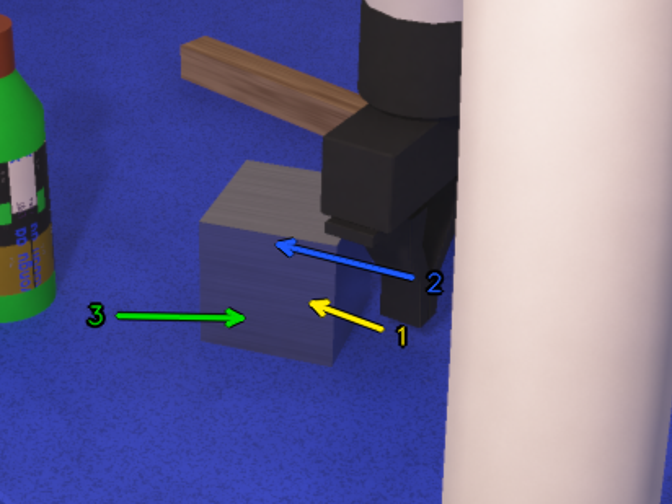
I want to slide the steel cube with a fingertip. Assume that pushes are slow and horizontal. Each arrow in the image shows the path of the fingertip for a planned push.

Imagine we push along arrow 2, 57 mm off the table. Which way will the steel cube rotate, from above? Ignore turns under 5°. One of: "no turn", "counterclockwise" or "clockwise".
clockwise
